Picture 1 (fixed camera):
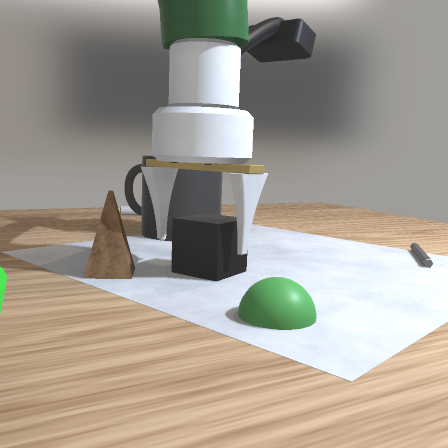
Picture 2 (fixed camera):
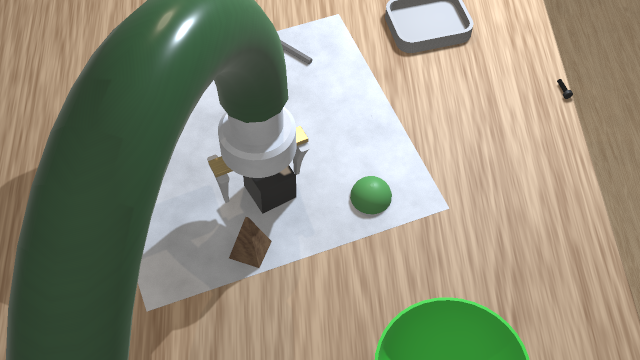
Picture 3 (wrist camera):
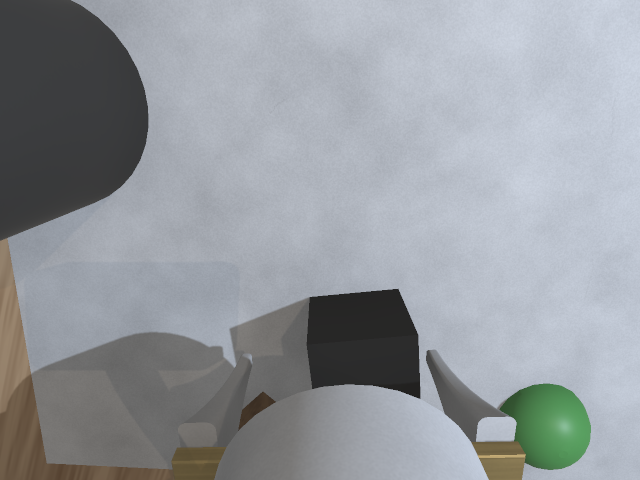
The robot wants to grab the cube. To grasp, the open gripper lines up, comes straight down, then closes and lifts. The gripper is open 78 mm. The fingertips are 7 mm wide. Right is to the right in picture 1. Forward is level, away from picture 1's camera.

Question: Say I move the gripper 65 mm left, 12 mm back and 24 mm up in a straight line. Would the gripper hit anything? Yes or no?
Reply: Yes
